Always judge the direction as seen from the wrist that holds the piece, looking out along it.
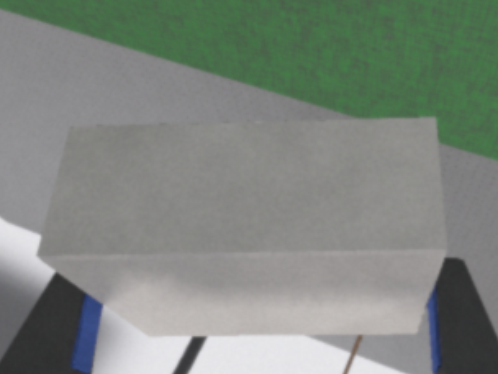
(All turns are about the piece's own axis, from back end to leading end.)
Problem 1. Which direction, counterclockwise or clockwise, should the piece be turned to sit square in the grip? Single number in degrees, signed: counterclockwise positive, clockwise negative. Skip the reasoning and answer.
-2

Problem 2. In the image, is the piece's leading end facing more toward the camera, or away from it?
away

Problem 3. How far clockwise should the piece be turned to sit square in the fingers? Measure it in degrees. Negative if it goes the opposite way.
2
